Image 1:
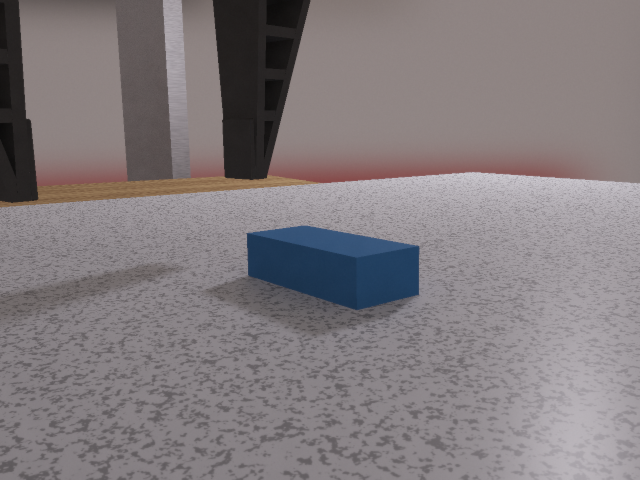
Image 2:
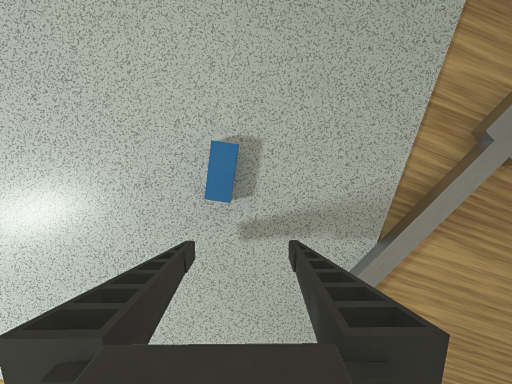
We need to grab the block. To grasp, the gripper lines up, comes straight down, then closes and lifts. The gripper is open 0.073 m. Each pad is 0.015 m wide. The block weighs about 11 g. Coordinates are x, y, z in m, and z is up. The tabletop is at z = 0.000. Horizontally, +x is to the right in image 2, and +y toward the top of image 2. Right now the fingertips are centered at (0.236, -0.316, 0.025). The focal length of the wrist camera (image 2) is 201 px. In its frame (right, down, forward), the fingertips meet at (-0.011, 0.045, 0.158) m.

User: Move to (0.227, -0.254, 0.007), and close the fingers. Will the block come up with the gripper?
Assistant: Yes.

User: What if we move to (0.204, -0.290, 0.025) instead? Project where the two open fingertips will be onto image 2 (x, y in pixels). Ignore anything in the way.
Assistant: (152, 218) and (247, 217)

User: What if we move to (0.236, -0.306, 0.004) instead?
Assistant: (201, 228) and (284, 227)

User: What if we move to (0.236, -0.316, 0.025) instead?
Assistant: (195, 250) and (288, 249)

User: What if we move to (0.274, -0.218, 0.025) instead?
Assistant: (243, 119) and (346, 119)
